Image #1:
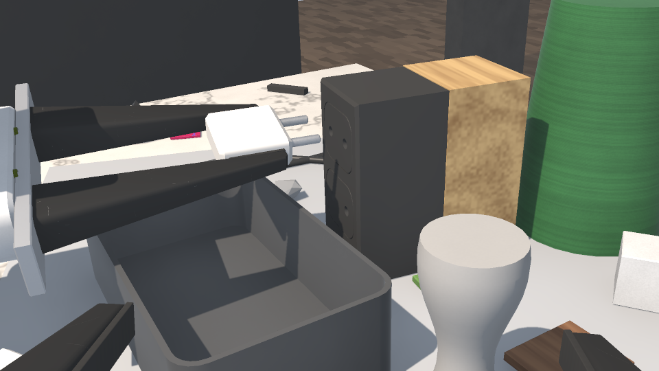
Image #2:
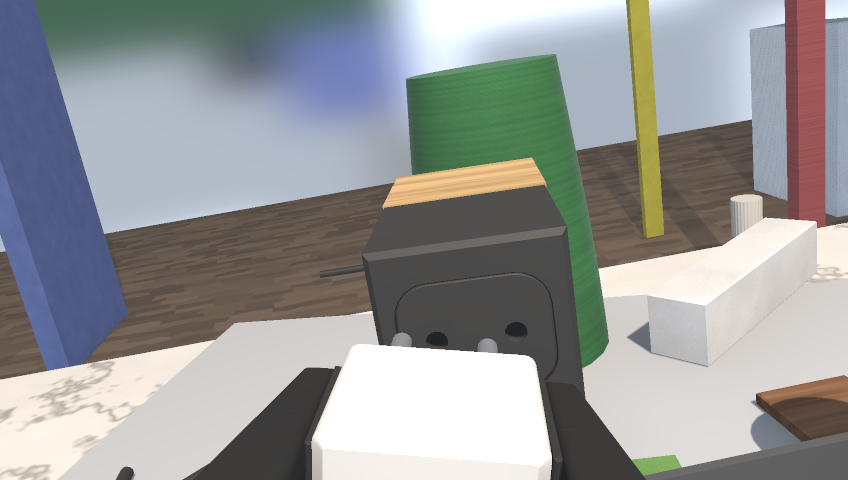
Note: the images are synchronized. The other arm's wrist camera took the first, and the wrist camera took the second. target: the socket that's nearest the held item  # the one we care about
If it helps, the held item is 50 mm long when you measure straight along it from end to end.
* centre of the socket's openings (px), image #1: (337, 137)
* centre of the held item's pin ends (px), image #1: (313, 128)
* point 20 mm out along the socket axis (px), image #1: (299, 143)
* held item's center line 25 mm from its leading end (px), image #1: (264, 136)
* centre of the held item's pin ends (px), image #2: (444, 343)
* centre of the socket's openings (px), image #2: (476, 337)
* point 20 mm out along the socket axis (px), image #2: (477, 377)
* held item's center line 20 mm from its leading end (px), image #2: (439, 387)
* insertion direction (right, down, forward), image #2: [0.06, -0.28, 0.96]
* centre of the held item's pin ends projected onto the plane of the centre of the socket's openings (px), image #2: (446, 325)
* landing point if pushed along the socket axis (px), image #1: (332, 125)
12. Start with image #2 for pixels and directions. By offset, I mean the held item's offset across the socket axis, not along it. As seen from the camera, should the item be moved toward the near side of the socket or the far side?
far
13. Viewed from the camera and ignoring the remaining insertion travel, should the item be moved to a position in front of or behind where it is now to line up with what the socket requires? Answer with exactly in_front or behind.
behind
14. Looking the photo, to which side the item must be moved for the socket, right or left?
Right
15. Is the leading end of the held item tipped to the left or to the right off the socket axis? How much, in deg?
1° right
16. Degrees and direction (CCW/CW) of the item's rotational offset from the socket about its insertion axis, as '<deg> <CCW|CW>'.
11 CW
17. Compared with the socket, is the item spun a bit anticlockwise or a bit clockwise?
clockwise
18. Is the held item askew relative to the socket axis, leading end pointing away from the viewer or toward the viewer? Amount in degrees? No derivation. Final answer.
0°
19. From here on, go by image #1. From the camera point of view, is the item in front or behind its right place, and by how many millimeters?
Behind, 4.7 mm
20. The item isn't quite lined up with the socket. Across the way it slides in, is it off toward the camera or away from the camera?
away
